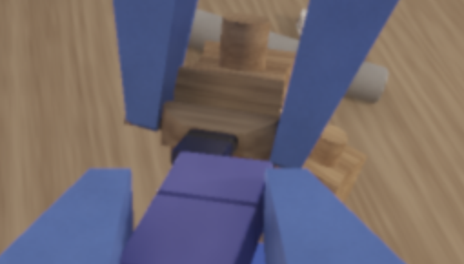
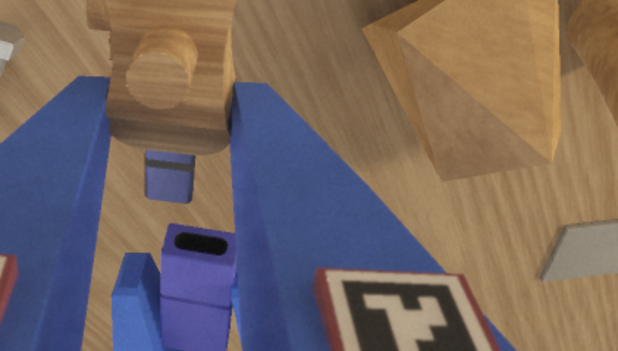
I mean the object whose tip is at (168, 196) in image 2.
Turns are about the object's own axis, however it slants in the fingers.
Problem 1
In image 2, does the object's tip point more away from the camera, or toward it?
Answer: away

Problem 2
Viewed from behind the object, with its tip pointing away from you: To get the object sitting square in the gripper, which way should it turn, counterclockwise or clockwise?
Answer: counterclockwise

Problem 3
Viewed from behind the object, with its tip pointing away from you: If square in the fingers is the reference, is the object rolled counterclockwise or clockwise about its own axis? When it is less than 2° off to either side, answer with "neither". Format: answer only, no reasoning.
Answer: clockwise

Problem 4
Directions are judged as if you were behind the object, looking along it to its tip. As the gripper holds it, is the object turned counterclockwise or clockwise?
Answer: clockwise
